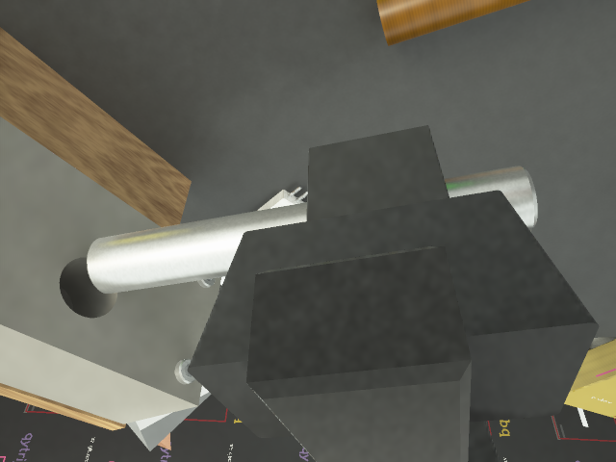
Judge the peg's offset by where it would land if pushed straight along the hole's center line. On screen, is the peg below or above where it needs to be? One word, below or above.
above
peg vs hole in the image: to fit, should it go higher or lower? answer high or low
low
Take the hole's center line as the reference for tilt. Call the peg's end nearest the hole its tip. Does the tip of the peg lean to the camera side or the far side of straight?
It leans to the camera side, by 15°.
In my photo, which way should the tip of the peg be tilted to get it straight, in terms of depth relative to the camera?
Away from the camera
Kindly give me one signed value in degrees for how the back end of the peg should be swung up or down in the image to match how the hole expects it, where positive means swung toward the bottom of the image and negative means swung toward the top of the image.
-16°
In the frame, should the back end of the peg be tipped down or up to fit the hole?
up
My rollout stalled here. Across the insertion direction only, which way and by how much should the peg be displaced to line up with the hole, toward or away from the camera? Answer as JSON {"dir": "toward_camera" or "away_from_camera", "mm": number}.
{"dir": "toward_camera", "mm": 1.5}
